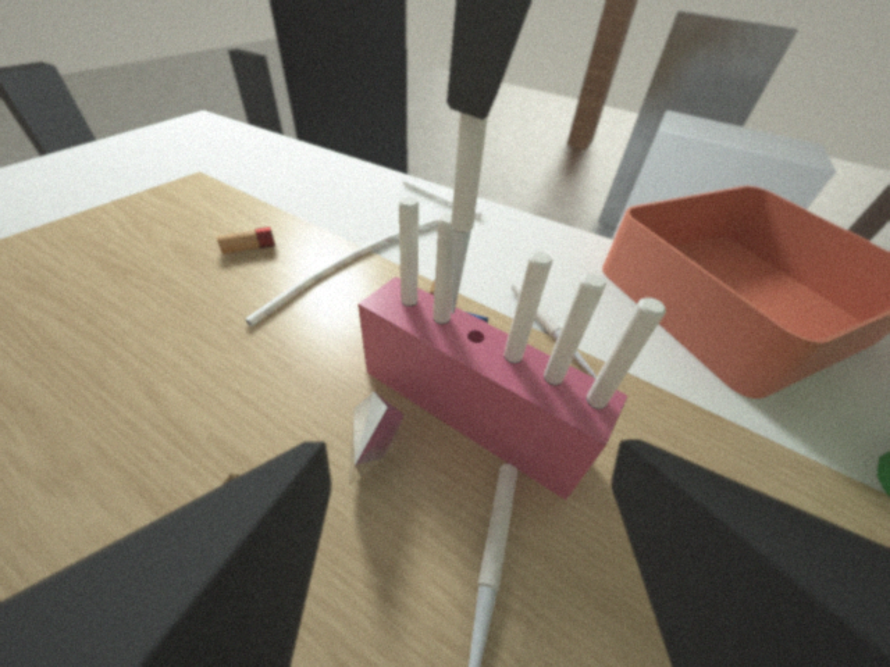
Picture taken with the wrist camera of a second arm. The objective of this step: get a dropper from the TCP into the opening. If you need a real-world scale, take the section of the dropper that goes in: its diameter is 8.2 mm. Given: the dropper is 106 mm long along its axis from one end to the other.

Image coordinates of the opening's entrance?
[475, 336]
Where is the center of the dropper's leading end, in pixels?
[452, 312]
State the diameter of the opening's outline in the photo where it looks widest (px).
18
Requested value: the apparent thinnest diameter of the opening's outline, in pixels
13
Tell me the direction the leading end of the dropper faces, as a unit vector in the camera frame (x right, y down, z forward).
[-0.09, 0.69, 0.72]
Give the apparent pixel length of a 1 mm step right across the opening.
1.9
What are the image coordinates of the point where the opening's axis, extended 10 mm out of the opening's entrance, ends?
[478, 322]
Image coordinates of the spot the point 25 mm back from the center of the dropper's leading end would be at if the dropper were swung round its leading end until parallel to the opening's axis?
[457, 271]
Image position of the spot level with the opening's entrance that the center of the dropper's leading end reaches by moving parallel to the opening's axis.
[450, 332]
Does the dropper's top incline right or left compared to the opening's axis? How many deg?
0 degrees
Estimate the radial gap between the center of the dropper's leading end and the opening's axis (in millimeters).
13
